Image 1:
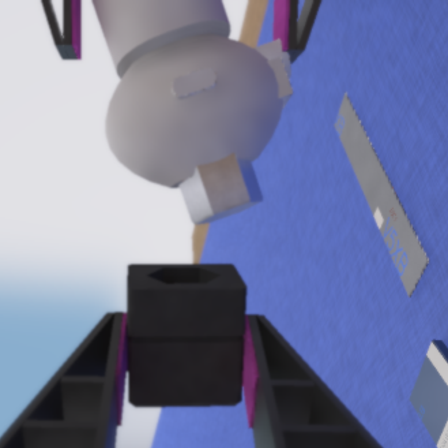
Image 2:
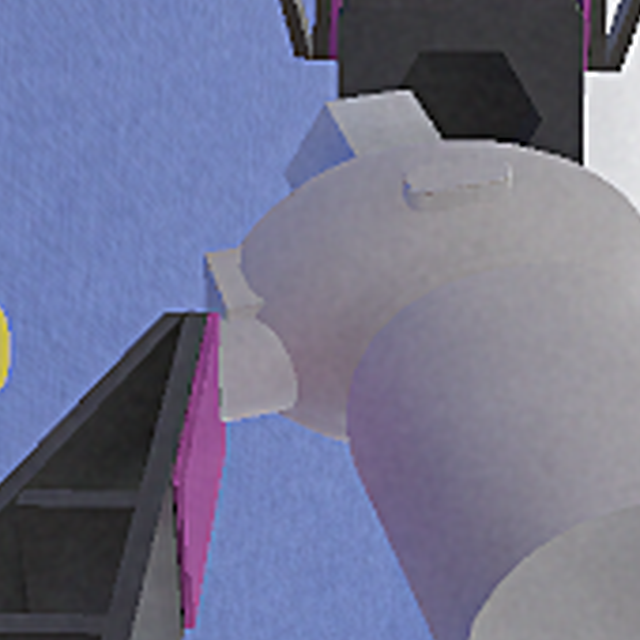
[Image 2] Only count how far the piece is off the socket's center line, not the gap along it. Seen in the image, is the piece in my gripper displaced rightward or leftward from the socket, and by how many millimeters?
Leftward, 8.3 mm

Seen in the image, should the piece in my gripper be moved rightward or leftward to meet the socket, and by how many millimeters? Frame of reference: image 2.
Rightward, 8.3 mm

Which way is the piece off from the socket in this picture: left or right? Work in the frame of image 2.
left

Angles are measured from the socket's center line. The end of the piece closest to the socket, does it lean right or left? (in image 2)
It leans left.

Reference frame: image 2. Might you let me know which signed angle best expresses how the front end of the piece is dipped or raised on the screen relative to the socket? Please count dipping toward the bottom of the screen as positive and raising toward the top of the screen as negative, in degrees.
-17°
